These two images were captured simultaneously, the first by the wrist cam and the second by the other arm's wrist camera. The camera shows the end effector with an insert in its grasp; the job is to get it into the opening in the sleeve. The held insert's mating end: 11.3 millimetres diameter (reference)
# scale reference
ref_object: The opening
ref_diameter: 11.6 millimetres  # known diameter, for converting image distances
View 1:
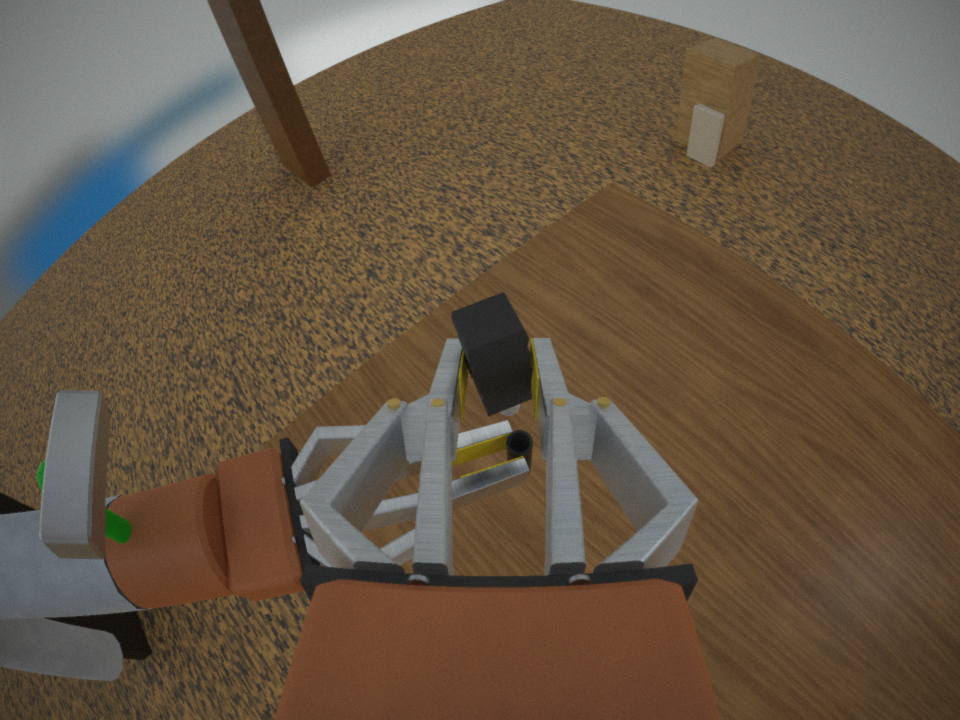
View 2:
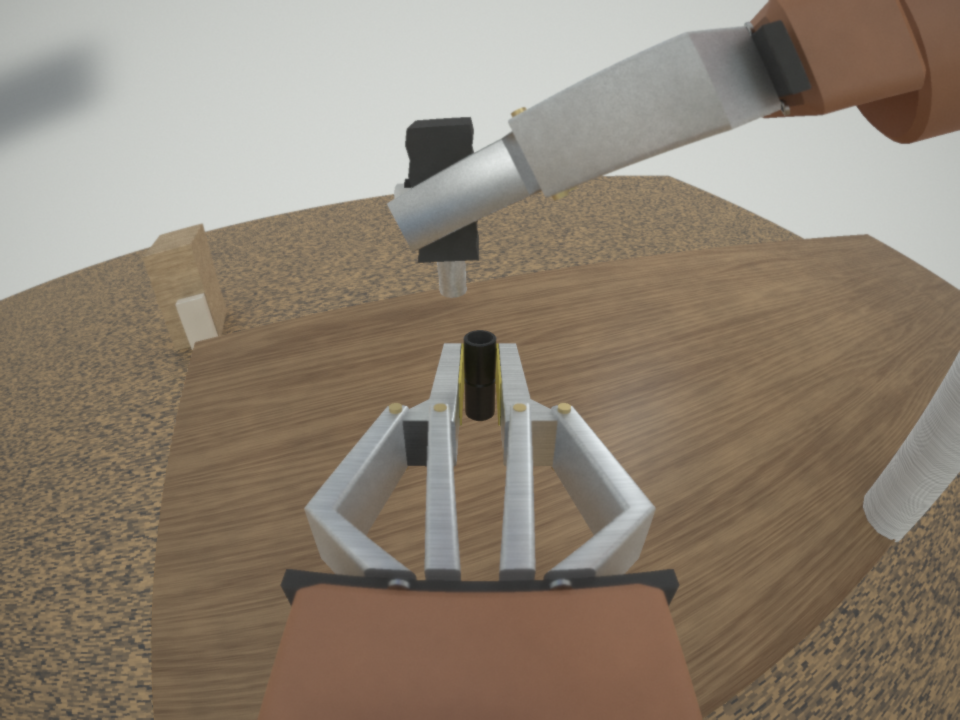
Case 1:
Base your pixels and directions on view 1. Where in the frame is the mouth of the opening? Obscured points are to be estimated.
(519, 441)
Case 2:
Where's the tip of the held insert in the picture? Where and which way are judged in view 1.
(508, 406)
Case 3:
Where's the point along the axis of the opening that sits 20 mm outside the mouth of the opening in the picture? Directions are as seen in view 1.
(519, 426)
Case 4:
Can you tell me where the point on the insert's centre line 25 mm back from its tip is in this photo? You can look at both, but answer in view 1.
(502, 381)
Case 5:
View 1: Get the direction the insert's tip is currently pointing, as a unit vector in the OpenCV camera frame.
[0.17, 0.55, 0.82]
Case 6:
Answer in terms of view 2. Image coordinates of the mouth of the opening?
(480, 337)
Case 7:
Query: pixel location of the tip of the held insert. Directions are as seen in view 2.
(453, 291)
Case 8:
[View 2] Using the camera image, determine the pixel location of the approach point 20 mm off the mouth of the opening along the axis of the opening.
(480, 296)
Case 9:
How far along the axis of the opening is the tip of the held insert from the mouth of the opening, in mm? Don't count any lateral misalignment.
23.0 mm
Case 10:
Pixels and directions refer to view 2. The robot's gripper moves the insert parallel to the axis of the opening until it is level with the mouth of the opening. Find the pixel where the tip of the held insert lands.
(454, 339)
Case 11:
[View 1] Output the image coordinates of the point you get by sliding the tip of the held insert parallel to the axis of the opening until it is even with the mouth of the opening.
(509, 425)
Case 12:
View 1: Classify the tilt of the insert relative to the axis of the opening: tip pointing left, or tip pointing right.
Right
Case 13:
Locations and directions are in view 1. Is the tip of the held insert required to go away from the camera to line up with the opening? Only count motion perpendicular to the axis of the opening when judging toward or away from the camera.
No
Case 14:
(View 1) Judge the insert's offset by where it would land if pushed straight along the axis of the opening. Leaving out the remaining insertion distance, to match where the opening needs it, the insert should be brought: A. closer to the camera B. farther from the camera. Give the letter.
A
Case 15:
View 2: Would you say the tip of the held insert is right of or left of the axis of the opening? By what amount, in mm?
11.1 mm left
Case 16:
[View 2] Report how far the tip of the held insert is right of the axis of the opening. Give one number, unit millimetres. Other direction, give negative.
-11.1
